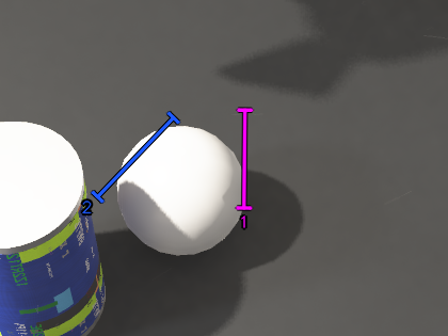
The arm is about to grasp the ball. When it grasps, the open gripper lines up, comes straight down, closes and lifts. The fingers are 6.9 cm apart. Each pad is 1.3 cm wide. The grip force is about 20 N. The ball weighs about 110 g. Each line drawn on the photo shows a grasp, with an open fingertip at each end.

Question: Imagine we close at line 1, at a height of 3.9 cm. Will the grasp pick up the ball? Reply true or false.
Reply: false
